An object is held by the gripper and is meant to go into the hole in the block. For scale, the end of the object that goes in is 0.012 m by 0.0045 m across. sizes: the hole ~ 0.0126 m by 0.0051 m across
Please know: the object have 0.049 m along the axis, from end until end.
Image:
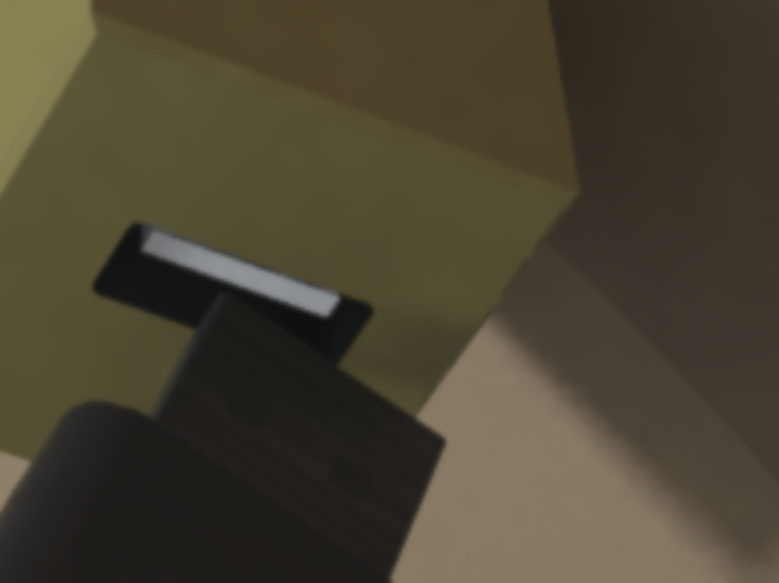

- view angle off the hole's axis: 45°
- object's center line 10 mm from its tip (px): [245, 538]
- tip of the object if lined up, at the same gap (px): [234, 361]
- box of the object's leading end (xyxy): [184, 286, 450, 495]
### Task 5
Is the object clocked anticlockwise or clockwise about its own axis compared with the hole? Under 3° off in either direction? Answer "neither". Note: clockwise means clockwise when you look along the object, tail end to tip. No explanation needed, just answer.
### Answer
neither
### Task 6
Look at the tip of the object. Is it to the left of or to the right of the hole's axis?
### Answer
right
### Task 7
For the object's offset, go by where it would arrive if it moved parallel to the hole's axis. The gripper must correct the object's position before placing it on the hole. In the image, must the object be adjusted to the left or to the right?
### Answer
To the left
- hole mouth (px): [232, 299]
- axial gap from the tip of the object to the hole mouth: 4 mm
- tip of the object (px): [315, 390]
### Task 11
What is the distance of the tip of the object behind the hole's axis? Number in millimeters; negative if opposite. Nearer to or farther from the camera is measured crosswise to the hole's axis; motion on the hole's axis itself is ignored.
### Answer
2
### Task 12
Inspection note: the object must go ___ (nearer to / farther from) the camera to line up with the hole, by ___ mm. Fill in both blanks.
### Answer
Nearer to, 2 mm
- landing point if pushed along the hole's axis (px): [312, 328]
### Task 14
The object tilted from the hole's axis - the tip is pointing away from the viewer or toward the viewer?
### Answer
away
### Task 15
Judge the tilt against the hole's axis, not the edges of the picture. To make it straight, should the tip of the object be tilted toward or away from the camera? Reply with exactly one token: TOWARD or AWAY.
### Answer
TOWARD
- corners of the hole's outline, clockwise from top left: [133, 218], [379, 307], [329, 377], [87, 291]
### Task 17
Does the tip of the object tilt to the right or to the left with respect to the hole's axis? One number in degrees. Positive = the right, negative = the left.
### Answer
20
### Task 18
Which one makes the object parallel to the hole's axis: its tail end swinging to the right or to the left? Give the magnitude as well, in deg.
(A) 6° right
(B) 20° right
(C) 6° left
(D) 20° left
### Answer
B
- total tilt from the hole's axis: 21°
